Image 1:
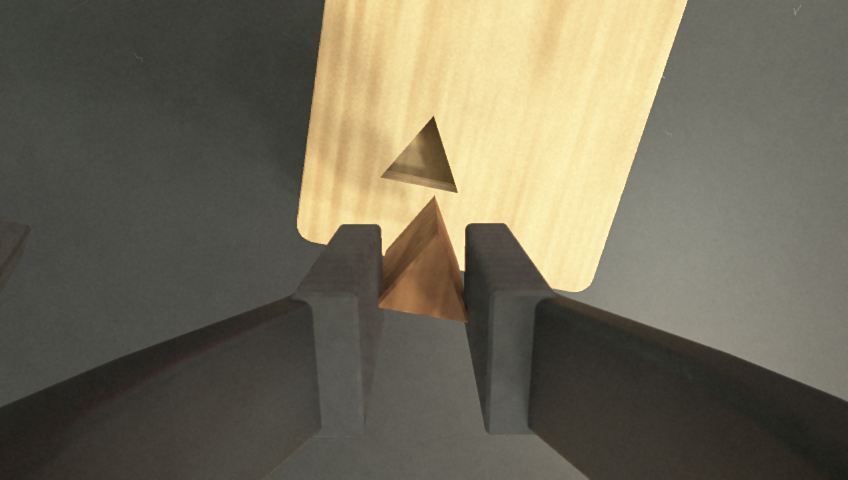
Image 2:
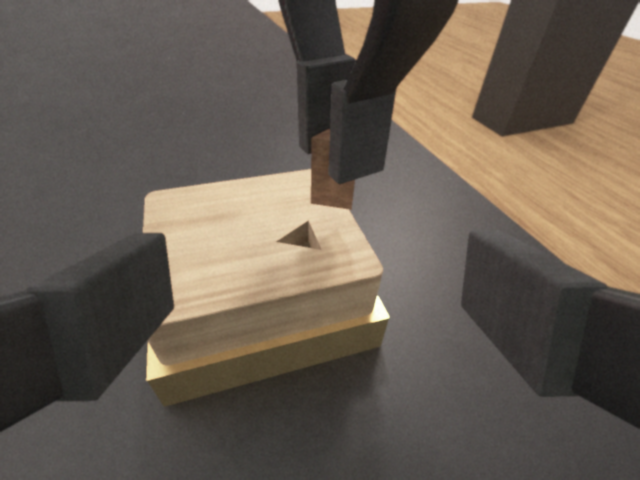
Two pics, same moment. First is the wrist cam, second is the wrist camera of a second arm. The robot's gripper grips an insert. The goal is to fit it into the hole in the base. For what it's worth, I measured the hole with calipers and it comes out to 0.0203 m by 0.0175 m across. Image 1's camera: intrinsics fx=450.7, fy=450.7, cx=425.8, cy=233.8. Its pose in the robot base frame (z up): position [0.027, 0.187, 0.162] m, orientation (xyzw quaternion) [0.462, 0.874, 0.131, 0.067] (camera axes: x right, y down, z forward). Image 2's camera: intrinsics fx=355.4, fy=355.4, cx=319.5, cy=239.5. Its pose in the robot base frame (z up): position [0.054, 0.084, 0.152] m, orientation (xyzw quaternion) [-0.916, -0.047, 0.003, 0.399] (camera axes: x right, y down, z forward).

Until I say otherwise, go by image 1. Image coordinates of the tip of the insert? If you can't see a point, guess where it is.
[426, 236]
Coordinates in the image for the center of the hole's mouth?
[424, 162]
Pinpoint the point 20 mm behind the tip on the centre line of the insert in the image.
[426, 267]
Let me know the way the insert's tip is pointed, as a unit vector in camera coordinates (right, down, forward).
[0.00, -0.29, 0.96]
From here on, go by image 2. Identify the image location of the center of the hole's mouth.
[302, 236]
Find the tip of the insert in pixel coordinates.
[332, 200]
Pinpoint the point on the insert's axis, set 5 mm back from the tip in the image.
[333, 190]
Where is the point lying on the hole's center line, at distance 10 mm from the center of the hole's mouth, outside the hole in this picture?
[301, 218]
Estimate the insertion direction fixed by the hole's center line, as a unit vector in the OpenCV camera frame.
[-0.03, 0.73, 0.68]
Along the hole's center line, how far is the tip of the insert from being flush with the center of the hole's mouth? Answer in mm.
13.9 mm
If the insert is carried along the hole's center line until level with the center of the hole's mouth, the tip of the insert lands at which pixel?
[331, 225]
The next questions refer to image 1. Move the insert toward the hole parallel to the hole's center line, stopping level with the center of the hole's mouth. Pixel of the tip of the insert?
[426, 220]
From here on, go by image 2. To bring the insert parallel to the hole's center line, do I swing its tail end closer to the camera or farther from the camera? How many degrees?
0°
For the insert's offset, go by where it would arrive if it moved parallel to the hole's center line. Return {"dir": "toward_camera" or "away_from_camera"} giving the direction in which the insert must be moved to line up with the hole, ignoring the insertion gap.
{"dir": "toward_camera"}
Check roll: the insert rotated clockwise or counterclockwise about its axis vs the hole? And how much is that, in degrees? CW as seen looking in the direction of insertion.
1° counterclockwise
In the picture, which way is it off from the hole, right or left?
right
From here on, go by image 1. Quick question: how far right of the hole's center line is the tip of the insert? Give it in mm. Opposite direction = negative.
0.5
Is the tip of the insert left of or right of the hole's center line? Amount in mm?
0.5 mm right
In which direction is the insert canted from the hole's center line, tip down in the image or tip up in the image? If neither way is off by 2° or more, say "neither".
neither
